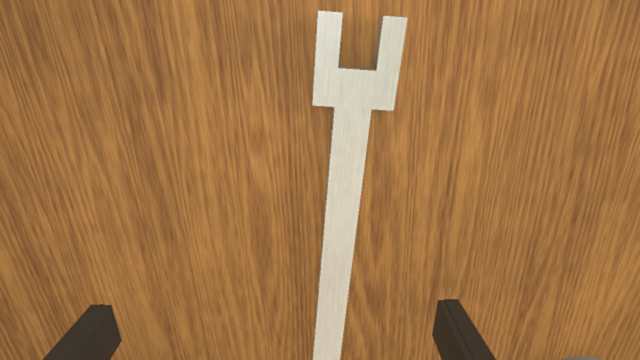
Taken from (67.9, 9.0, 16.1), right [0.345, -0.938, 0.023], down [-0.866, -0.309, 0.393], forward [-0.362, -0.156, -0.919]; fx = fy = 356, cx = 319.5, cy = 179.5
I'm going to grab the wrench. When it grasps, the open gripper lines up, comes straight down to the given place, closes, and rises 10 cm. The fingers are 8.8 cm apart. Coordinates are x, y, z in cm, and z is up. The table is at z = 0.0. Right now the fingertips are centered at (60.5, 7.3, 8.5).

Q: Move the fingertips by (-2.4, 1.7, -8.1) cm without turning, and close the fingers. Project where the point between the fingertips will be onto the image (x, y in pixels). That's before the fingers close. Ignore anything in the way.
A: (245, 224)

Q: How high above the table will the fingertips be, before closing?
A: 0.4 cm

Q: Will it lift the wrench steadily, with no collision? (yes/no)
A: no
